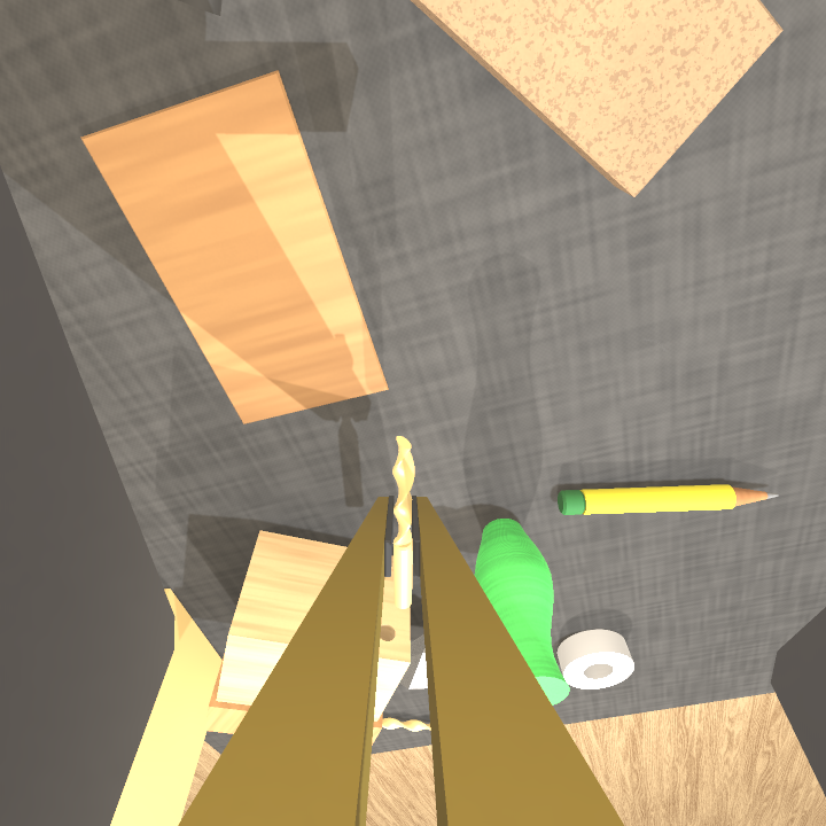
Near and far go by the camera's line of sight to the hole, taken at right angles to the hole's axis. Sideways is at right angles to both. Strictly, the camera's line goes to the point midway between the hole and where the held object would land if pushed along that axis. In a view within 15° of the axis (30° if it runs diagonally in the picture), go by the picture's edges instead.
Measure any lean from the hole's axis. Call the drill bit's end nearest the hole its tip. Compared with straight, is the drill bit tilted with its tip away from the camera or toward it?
It's tilted with its tip away from the camera.

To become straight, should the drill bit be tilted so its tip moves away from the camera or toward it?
It should be tilted so its tip moves toward the camera.

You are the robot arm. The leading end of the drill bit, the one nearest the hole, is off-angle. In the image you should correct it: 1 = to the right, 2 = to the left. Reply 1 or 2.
2

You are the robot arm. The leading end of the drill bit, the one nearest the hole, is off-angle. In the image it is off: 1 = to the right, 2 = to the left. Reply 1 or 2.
1

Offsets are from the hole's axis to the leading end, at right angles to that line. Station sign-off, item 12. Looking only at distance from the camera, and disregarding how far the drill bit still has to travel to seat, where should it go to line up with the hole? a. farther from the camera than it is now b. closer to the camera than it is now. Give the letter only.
a
